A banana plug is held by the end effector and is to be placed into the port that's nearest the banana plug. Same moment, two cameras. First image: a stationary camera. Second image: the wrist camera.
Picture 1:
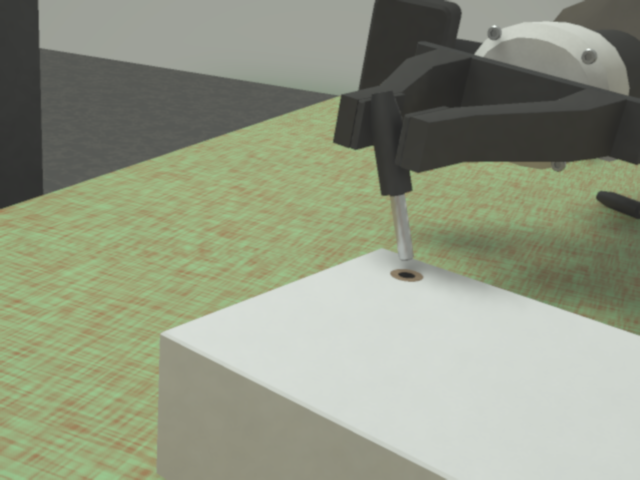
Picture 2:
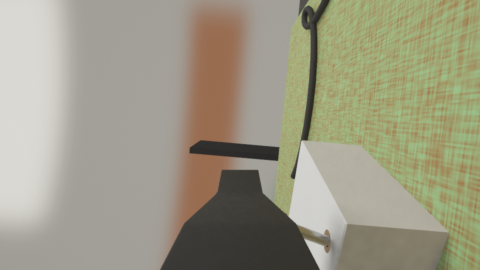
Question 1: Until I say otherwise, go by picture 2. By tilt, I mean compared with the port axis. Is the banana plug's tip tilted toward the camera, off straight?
No.
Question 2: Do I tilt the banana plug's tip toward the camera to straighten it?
Yes.
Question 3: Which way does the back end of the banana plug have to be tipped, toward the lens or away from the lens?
Away from the lens
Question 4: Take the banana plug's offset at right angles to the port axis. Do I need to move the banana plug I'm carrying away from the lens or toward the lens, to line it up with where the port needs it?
I need to move it away from the lens.
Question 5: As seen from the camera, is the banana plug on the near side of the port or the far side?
near
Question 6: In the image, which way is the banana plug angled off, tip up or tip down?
Tip down
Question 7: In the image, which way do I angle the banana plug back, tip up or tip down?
Tip up
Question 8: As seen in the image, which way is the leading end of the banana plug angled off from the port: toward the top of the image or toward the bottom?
bottom
